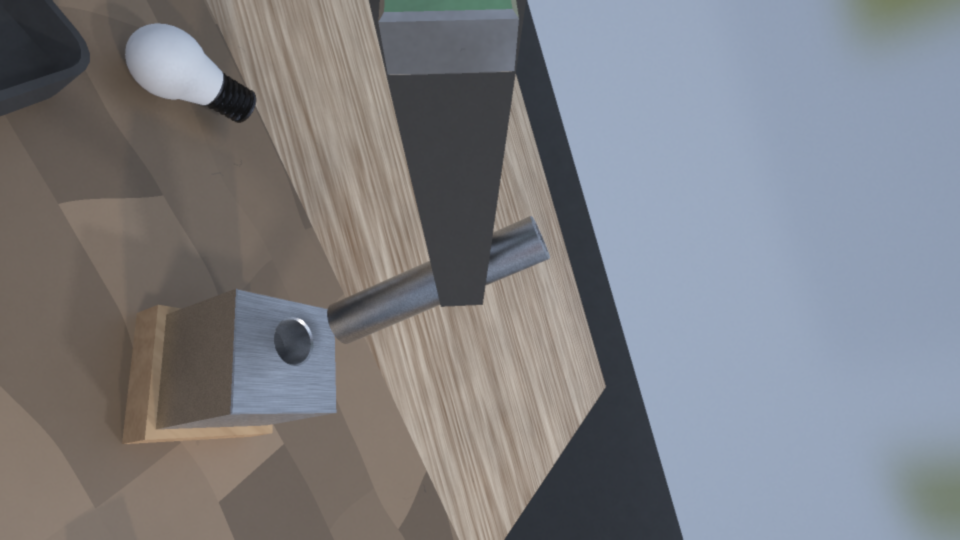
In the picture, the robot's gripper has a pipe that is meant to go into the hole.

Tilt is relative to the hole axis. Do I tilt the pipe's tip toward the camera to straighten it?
No.
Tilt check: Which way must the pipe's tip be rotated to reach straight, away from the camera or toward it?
The tip must be rotated 14° away from the camera.
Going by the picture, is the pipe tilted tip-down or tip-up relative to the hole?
tip-down
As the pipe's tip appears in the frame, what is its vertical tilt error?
Tip tilted down
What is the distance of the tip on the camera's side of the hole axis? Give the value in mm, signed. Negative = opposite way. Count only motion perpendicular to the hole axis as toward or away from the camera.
-11.9
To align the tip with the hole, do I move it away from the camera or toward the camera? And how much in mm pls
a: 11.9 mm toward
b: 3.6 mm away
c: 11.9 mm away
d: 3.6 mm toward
a
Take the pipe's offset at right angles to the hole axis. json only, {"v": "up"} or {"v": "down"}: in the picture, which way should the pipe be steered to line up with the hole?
{"v": "down"}
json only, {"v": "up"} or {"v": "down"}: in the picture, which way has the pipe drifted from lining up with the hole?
{"v": "up"}
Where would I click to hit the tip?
(340, 323)
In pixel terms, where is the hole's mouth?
(294, 341)
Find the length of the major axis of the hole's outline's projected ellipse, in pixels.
45 px
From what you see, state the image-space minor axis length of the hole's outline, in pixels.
36 px
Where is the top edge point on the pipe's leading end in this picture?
(332, 303)
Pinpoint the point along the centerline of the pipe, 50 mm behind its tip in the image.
(465, 269)
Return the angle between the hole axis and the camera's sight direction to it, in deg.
43 deg
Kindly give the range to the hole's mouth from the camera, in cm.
18.6 cm
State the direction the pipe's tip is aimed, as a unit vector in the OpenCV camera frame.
[-0.90, 0.39, 0.20]
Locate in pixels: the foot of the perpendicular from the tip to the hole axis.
(317, 334)
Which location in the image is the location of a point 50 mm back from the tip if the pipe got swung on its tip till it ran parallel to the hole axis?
(458, 290)
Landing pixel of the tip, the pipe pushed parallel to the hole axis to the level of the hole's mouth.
(317, 330)
